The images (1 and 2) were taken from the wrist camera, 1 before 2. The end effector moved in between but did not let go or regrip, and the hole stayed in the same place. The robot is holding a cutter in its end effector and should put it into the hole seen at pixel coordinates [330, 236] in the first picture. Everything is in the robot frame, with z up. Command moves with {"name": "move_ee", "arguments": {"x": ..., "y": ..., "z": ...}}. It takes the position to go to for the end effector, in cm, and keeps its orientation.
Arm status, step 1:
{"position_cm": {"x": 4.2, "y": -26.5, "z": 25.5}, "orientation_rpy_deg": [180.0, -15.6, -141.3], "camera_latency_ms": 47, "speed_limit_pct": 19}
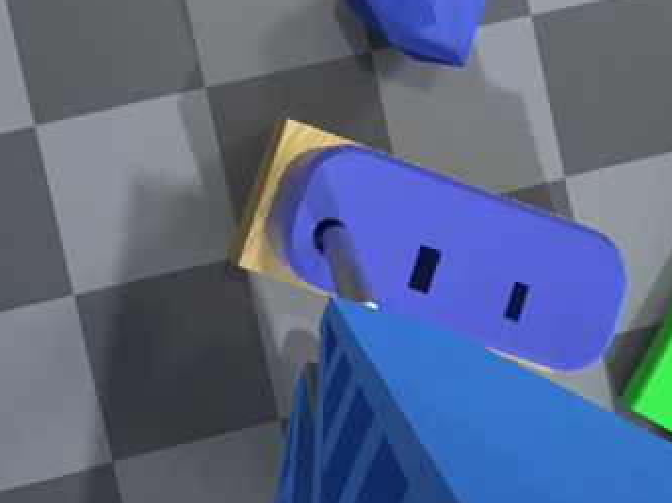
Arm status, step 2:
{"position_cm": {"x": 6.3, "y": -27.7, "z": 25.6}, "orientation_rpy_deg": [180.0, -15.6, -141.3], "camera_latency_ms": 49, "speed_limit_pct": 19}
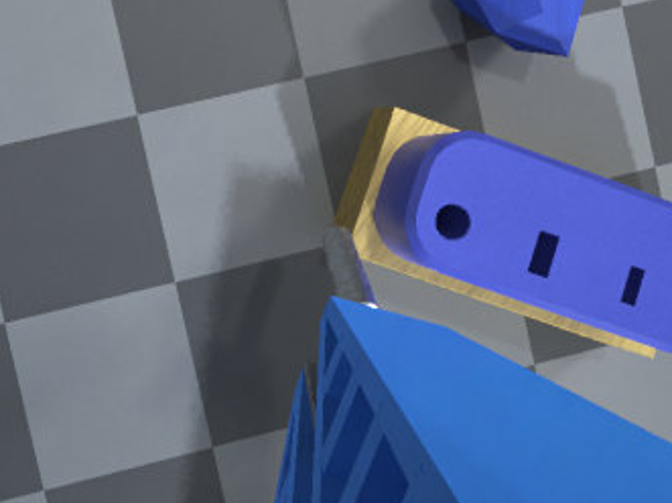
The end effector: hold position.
{"name": "move_ee", "arguments": {"x": 6.3, "y": -27.7, "z": 25.6}}

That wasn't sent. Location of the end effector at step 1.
{"x": 4.2, "y": -26.5, "z": 25.5}
